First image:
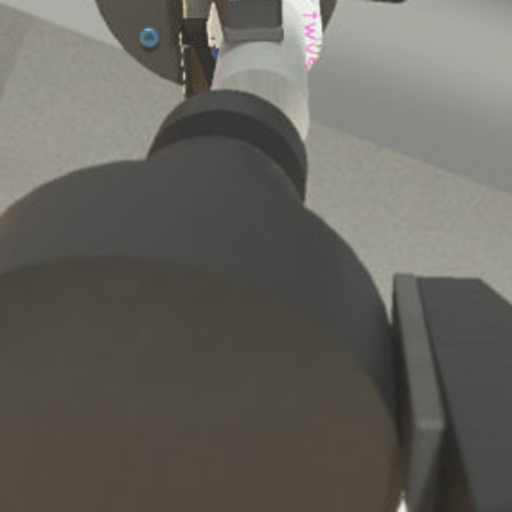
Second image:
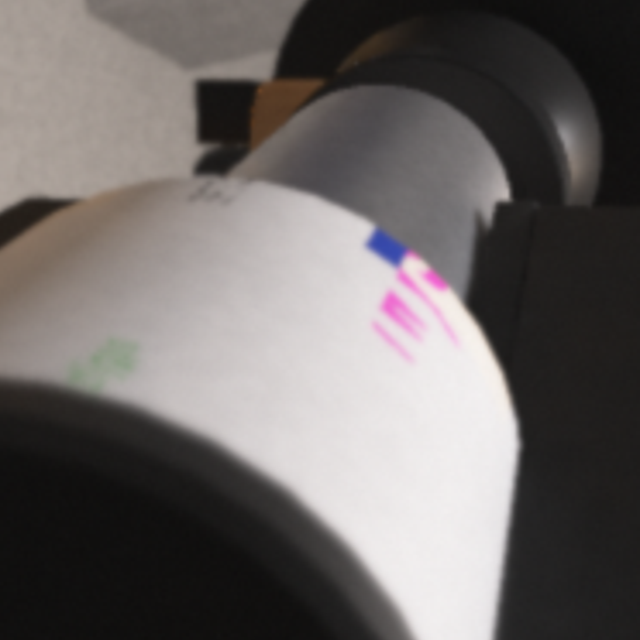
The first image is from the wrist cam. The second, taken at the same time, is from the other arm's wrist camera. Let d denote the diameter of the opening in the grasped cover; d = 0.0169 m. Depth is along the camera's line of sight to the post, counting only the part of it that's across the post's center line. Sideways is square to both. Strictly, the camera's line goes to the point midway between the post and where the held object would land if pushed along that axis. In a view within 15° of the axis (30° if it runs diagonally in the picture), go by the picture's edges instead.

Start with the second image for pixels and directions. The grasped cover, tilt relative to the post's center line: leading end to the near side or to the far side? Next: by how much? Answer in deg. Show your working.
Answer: Leading end at (414, 206)
50 mm back along its center line: (479, 128)
If it were straight, that would be at (472, 103)
The difference has a component of 18.1 px to the far side
At about 9.56 px/mm, that's 18.1 / 9.56 = 1.9 mm
Its tail end leans asin(1.9 / 50) = 2° that way, so its leading end points to the near side
Answer: 2° to the near side
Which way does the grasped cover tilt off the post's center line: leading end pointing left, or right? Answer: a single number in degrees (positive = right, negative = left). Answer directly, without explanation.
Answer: -2
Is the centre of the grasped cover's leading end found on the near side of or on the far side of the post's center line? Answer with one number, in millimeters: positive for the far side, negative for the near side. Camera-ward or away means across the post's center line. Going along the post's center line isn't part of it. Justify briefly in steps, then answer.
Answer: The second image: leading end at (414, 206), post at (382, 212)
The first image: leading end at (230, 164), post at (257, 119)
Let g be the gap along the axis, d the offset away from the second image's camera, and s the offset to the right in the second image
s ≈ 1.7 mm
In the second image it looks 1.7 mm out along the axis: 0.25 g - 0.97 d + 0.03 s = 1.7
In the first image it looks 6.8 mm out along the axis: 0.36 g + 0.55 d - 0.75 s = 6.8
Solving: g = 18.0 mm, d = 2.9 mm
Answer: 2.9
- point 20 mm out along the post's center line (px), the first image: (253, 170)
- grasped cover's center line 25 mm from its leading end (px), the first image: (209, 244)
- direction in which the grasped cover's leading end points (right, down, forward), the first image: [0.01, -0.55, 0.83]
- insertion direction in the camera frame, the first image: [-0.05, -0.56, 0.82]
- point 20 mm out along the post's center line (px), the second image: (418, 155)
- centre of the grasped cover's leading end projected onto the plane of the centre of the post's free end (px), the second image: (382, 263)
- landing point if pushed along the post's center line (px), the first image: (236, 119)
